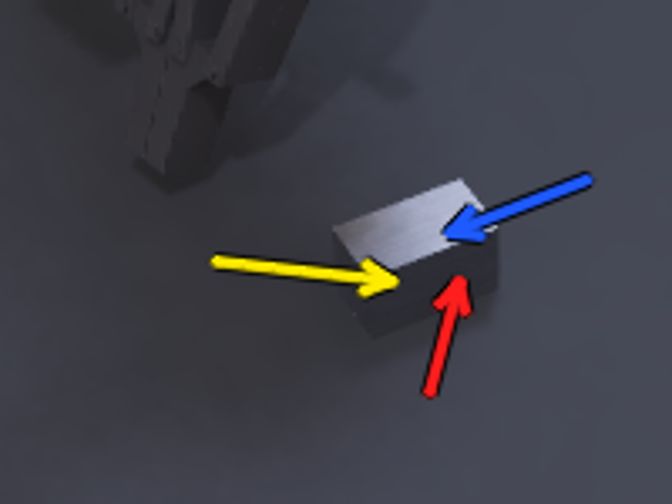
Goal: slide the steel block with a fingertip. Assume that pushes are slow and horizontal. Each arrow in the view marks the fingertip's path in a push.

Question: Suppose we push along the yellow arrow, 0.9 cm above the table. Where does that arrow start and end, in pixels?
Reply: From [216, 261] to [391, 281]

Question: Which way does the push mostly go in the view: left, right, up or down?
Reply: right

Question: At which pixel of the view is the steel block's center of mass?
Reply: [416, 259]

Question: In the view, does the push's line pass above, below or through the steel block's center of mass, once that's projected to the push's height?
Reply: Below it

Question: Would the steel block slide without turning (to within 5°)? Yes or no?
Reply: No
